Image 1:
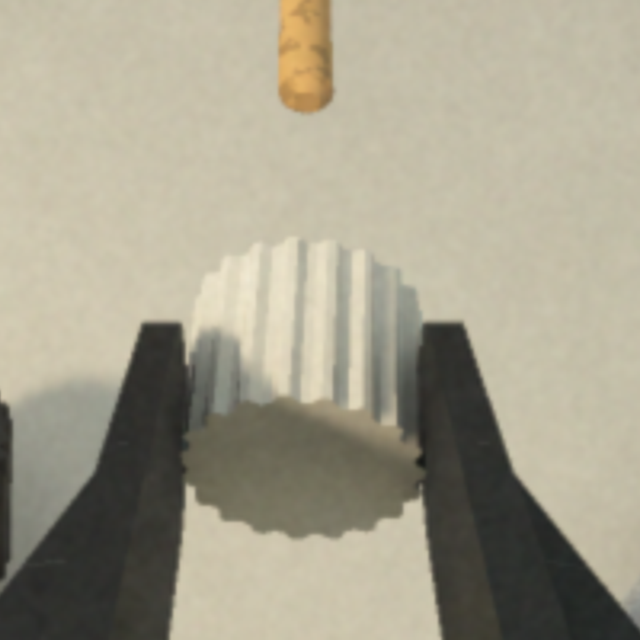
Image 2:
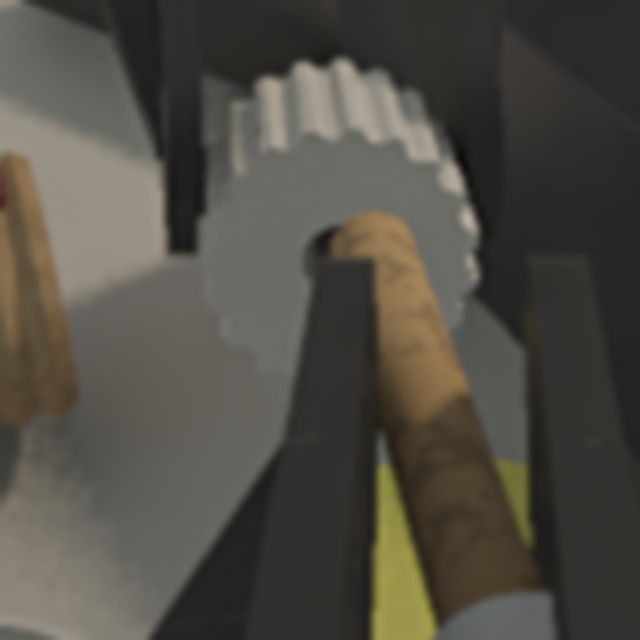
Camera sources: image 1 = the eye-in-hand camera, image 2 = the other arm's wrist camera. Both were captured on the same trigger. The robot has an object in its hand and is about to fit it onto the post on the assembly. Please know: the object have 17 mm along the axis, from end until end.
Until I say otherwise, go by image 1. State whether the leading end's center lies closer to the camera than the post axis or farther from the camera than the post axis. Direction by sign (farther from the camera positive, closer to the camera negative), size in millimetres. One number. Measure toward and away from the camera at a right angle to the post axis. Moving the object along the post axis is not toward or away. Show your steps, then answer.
Image 1: leading end at x=308, y=313, post at x=306, y=102
Image 2: leading end at x=340, y=260, post at x=369, y=242
Let g be the gap along the axis, d the offset away from image 1's camera, and s the offset to the right in image 1
s ≈ -0.1 mm
In image 1 it looks 19.5 mm out along the axis: 0.69 g + 0.72 d = 19.5
In image 2 it looks -0.6 mm out along the axis: 0.39 g - 0.88 d + 0.26 s = -0.6
Solving: g = 18.9 mm, d = 9.0 mm
Answer: 9.0

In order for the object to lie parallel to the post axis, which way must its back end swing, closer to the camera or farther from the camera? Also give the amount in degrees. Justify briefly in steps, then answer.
If it were straight, the object would be seen about 52° from end-on
It's seen about 52° from end-on
Its back end leans 52 - 52 = 0°
Answer: 0 degrees

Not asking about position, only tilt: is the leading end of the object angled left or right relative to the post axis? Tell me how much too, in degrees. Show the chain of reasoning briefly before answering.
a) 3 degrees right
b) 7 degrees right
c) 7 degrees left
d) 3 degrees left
Leading end at x=308, y=313
10 mm back along its center line: x=304, y=405
If it were straight, that would be at x=309, y=405
The difference has a component of 5.8 px left
At about 11.37 px/mm, that's 5.8 / 11.37 = 0.5 mm
Its back end leans asin(0.5 / 10) = 3° that way, so its leading end points right
Answer: a

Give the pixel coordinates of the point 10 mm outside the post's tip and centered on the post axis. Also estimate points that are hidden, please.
x=307, y=176

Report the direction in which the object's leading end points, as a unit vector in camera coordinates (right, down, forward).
[0.07, -0.61, 0.79]

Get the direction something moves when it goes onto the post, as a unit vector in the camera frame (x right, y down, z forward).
[0.02, -0.61, 0.79]

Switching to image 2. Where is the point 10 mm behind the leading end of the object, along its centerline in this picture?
x=332, y=212

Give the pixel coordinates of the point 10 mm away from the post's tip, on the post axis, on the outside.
x=352, y=189

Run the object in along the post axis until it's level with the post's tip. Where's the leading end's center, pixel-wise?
x=371, y=368

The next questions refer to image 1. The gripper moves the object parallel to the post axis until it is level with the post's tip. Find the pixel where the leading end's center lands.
x=306, y=165

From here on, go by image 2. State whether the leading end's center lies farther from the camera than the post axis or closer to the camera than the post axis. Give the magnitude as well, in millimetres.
8.7 mm farther
